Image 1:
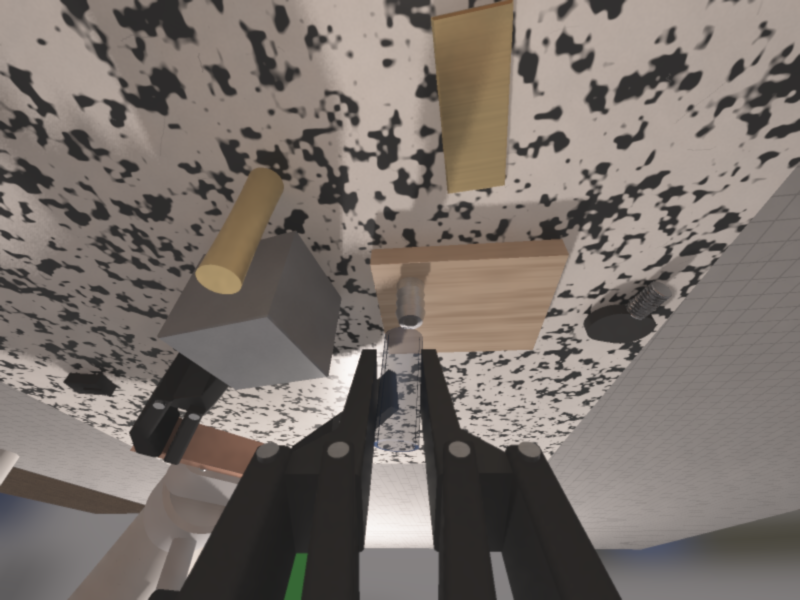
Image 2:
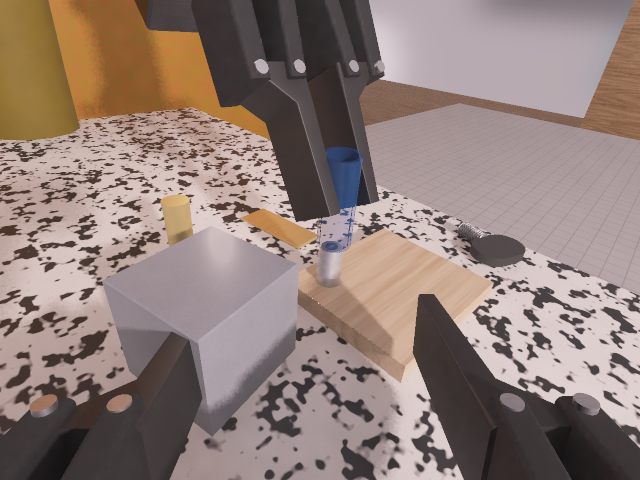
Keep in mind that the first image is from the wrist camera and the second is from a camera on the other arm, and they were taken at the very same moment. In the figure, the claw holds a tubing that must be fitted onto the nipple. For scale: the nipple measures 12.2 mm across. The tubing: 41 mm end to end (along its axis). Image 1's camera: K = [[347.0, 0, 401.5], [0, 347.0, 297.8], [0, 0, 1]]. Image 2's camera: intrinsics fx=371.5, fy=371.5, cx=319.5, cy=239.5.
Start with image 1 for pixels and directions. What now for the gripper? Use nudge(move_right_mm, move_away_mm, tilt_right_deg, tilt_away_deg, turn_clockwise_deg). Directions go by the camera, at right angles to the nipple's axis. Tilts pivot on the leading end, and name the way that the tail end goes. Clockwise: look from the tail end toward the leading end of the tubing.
nudge(2.6, -3.6, 3, -3, 0)
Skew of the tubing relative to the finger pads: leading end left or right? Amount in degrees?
4 deg right
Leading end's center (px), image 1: [403, 336]
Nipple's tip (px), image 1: [410, 322]
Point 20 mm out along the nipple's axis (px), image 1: [410, 366]
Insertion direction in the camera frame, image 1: [0.01, -0.76, 0.65]
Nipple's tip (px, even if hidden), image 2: [331, 246]
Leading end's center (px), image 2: [333, 242]
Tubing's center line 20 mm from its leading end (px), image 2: [337, 203]
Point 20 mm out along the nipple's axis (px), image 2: [335, 207]
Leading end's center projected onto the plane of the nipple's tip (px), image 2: [332, 251]
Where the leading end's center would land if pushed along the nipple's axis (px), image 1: [404, 327]
